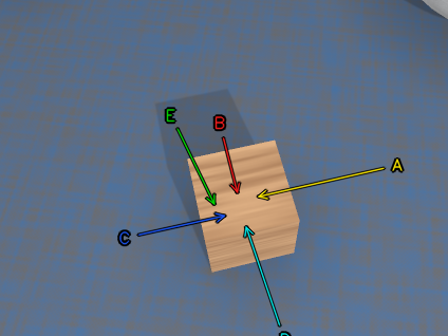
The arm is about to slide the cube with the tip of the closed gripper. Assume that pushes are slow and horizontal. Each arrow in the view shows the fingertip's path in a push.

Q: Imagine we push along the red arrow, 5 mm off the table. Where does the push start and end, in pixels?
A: From [223, 137] to [237, 192]

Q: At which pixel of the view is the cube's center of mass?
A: [242, 207]

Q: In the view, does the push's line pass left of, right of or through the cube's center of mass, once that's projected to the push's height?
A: Through it

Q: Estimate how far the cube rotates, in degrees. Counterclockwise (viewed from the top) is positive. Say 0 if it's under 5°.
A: 0
